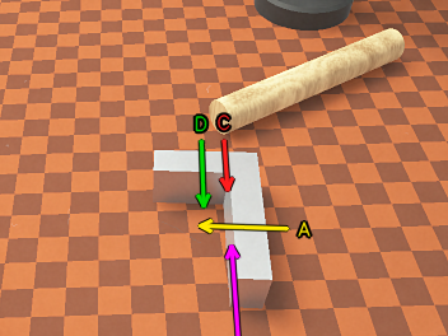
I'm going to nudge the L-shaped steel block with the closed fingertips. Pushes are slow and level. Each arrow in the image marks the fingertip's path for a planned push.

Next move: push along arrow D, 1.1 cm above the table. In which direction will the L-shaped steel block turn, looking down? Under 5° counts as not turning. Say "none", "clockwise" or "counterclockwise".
counterclockwise

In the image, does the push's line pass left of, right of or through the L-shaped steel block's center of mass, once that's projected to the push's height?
Left of it

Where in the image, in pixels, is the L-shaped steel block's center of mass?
(225, 209)

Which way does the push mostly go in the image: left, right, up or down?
down

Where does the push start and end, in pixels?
From (201, 141) to (203, 205)
